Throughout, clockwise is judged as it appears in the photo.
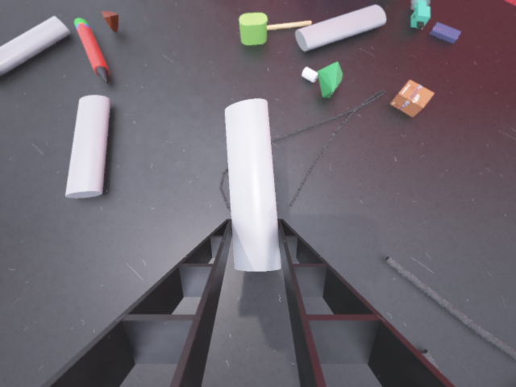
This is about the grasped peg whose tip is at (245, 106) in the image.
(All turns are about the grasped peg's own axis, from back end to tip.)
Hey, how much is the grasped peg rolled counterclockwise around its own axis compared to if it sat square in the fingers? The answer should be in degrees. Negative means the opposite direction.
+19
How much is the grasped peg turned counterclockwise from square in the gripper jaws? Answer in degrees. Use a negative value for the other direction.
+19
